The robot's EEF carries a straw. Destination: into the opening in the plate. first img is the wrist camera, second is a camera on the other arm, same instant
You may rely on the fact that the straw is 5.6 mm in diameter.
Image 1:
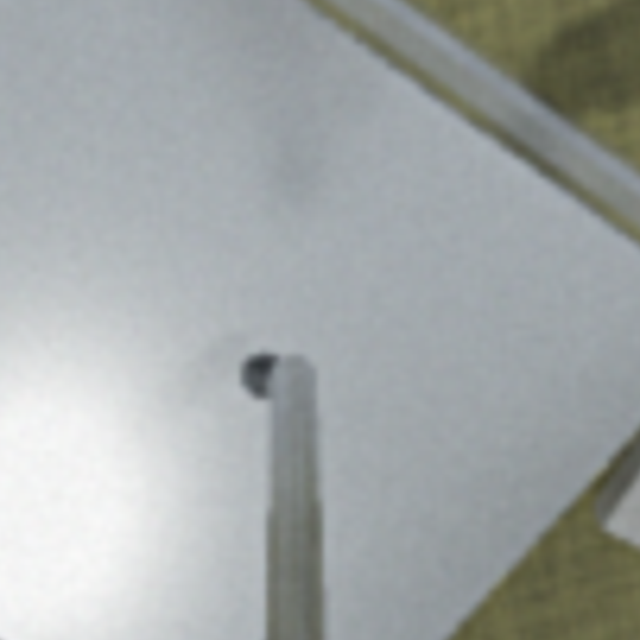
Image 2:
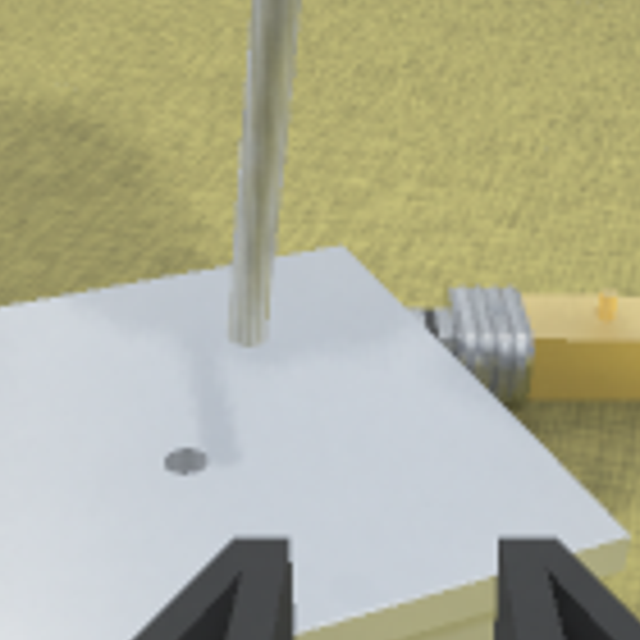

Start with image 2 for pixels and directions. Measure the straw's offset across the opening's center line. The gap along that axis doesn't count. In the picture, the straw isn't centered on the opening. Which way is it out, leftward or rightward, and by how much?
Rightward, 9.9 mm
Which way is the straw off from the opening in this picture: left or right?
right
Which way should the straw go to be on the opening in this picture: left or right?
left
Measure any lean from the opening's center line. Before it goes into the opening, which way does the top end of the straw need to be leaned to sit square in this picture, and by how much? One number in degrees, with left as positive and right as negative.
6°
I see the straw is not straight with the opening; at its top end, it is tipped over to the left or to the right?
It is tipped to the right.
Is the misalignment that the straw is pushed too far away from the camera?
No
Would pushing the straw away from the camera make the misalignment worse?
No
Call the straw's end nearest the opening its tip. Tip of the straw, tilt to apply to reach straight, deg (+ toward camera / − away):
5°
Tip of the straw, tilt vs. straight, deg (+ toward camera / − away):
-5°
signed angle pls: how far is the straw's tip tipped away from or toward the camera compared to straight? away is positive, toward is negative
+5°
